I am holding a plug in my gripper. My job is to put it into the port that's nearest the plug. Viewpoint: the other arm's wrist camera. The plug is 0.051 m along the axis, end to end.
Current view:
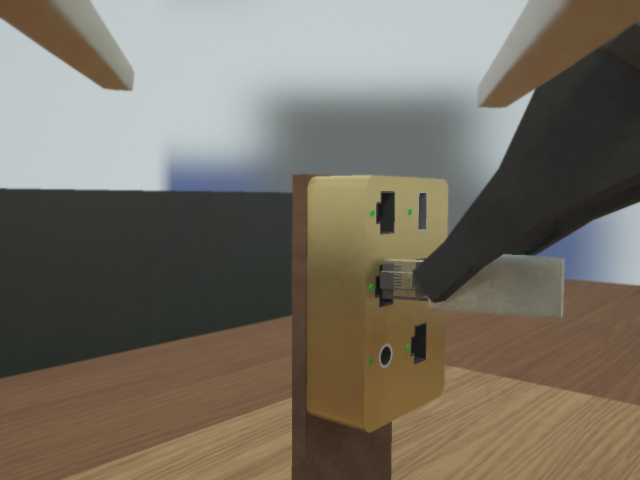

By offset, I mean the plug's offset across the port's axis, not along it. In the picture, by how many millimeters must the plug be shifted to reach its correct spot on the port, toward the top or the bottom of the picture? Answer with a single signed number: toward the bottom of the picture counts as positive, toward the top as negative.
+2 mm
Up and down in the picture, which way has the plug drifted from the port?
Up
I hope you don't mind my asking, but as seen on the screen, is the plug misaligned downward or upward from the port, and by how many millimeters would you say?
Upward, 2 mm
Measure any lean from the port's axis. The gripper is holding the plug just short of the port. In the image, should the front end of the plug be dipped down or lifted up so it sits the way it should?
up
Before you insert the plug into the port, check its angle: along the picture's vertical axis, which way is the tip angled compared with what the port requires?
Down
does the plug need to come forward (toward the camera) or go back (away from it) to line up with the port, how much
back, 2 mm
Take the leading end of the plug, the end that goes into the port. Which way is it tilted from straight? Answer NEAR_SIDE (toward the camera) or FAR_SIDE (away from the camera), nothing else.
NEAR_SIDE
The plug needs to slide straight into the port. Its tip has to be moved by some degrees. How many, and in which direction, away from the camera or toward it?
14 degrees, away from the camera.
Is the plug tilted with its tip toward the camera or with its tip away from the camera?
It's tilted 14° with its tip toward the camera.
